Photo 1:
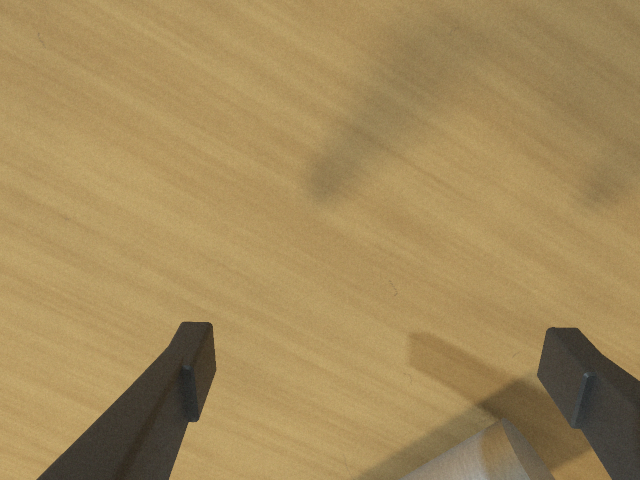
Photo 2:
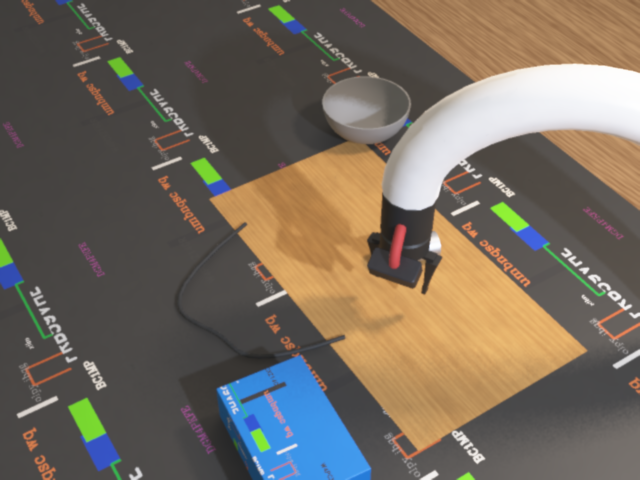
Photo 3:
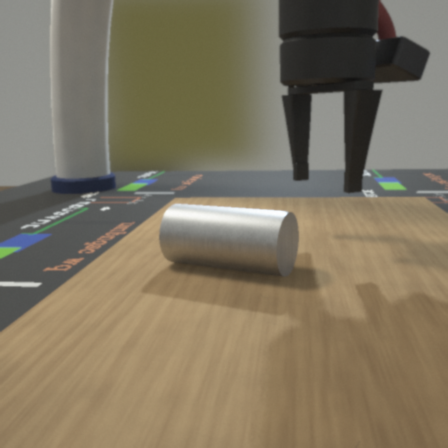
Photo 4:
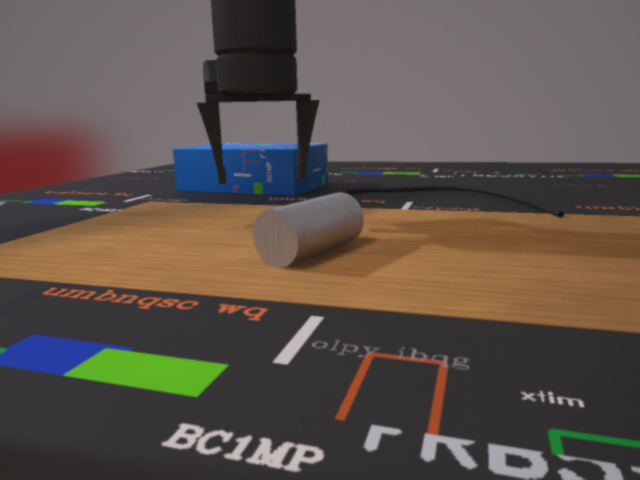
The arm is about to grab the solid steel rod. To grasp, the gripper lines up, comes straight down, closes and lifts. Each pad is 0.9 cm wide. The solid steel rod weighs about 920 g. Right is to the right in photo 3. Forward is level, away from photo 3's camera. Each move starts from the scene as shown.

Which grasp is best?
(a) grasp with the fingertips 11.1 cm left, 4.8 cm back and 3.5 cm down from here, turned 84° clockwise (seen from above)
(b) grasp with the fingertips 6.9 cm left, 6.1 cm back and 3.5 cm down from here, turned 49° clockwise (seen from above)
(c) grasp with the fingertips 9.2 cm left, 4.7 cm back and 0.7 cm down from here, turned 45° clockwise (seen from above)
(b)

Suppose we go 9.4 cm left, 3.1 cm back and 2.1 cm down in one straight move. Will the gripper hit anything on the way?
Yes.

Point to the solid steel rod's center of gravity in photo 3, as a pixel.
[228, 238]

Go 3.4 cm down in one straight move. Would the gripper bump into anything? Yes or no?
No

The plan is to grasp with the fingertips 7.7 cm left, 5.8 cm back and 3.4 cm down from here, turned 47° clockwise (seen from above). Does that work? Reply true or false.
true

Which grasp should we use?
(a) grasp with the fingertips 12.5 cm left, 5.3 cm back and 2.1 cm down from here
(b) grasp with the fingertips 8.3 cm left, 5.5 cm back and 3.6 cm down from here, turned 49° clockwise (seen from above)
(b)

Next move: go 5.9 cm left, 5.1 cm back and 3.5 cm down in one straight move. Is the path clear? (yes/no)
no

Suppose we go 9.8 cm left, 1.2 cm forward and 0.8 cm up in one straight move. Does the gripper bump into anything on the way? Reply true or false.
false

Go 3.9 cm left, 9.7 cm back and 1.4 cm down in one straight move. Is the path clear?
No.
